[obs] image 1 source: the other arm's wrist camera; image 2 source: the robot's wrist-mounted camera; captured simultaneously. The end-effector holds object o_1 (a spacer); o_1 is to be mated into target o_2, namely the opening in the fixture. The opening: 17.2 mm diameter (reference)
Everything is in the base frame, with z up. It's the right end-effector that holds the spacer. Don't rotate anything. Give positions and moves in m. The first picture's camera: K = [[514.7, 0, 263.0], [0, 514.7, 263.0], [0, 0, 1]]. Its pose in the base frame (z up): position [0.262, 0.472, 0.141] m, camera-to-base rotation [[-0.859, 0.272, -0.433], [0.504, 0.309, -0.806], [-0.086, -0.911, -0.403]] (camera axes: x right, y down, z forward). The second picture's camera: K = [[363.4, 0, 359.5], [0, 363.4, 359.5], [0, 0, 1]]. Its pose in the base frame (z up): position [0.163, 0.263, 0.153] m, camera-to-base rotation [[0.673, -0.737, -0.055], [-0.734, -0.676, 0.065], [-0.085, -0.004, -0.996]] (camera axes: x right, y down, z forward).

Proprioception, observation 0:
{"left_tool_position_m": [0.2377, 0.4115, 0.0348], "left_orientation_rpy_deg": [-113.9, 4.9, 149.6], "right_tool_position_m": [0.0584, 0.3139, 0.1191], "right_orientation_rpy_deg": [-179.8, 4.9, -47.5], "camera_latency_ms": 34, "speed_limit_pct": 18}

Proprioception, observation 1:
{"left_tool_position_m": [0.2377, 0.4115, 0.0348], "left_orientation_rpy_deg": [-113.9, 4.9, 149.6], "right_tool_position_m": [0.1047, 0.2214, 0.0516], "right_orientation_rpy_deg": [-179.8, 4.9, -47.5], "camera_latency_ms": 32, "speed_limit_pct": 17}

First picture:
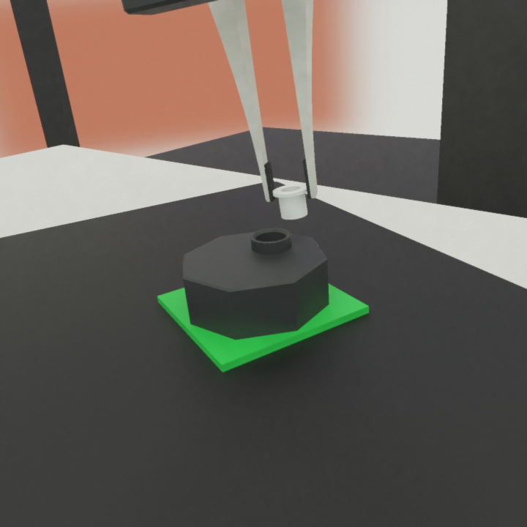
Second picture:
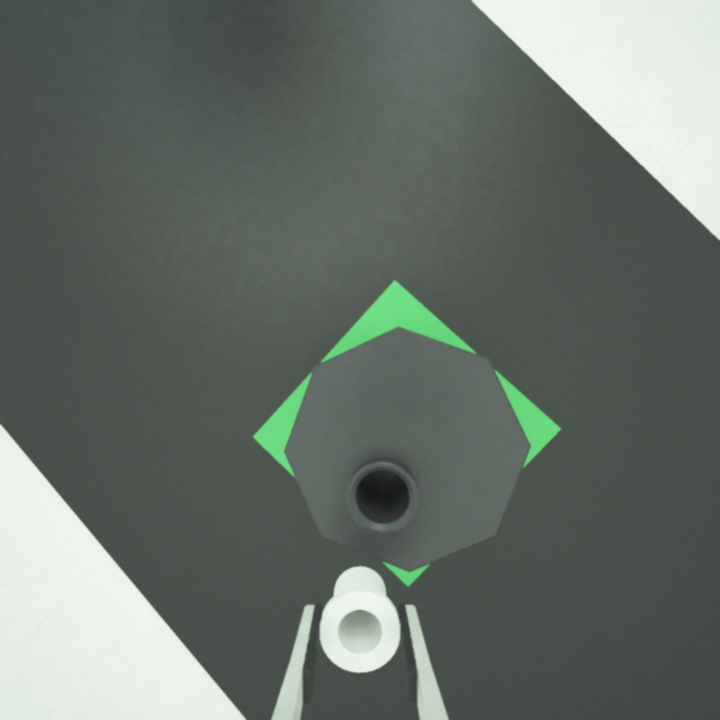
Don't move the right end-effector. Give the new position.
[0.1047, 0.2214, 0.0516]
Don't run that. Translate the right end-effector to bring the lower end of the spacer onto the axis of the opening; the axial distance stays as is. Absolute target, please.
[0.1303, 0.2355, 0.0516]
